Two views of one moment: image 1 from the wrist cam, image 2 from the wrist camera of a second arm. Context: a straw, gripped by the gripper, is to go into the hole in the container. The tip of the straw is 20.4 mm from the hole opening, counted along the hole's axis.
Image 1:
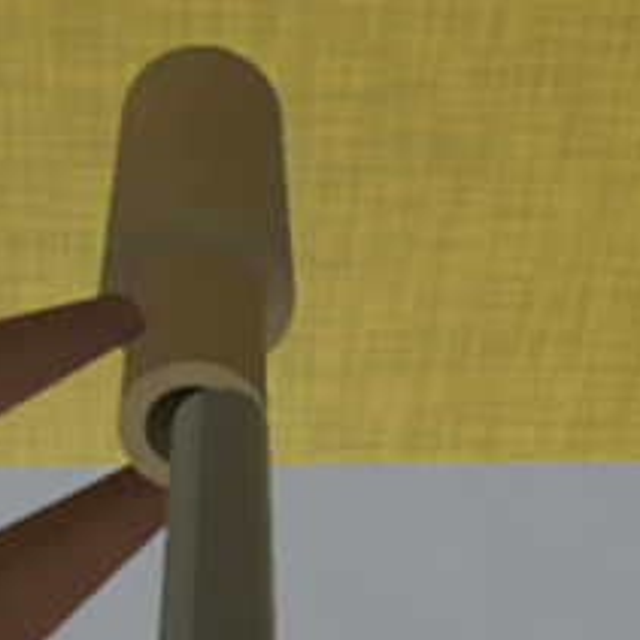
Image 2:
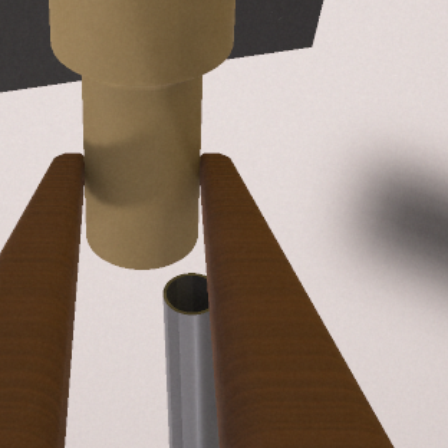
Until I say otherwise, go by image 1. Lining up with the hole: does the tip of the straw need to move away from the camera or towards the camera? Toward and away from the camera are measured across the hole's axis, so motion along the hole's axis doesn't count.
Away

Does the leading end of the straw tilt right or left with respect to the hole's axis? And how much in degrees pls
Right, 1°

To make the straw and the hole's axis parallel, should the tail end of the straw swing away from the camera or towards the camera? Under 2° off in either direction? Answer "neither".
Away

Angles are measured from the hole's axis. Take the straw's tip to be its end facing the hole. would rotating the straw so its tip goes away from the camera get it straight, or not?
no
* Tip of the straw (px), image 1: x=221, y=430
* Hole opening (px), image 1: x=193, y=428
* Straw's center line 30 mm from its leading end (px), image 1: x=218, y=586
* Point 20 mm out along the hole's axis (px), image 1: x=190, y=520
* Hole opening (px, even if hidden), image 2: x=142, y=231
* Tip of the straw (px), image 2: x=191, y=293
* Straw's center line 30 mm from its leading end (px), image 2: x=194, y=415
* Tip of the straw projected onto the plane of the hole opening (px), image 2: x=194, y=199
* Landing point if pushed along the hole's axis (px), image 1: x=221, y=340
